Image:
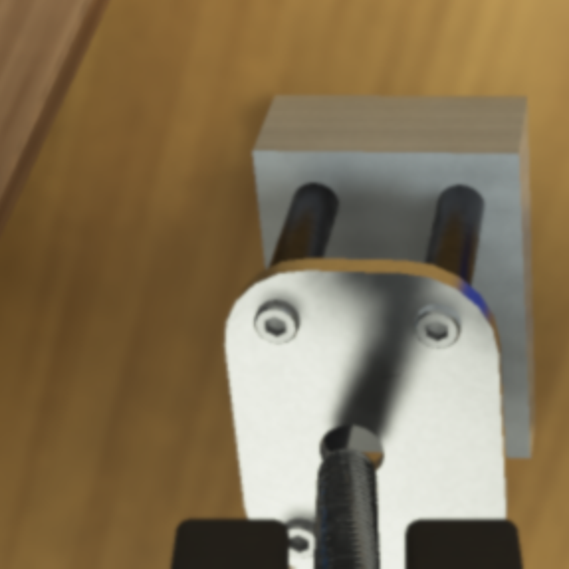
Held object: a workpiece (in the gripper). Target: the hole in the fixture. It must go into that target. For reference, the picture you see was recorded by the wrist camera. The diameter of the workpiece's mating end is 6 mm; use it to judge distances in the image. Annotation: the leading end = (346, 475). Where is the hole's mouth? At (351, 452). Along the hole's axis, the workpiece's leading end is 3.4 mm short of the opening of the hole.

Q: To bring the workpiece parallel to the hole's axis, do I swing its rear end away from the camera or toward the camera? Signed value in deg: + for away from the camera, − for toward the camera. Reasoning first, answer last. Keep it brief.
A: Leading end at (346, 475)
10 mm back along its center line: (346, 525)
If it were straight, that would be at (330, 545)
The difference has a component of 20.7 px toward the camera
At about 8.36 px/mm, that's 20.7 / 8.36 = 2.5 mm
Its rear end leans asin(2.5 / 10) = 14° that way, so its leading end points away from the camera
Answer: 14

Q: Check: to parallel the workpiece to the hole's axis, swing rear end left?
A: yes
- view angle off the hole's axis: 39°
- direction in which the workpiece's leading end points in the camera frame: [0.00, -0.23, 0.97]
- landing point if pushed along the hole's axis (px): (352, 453)
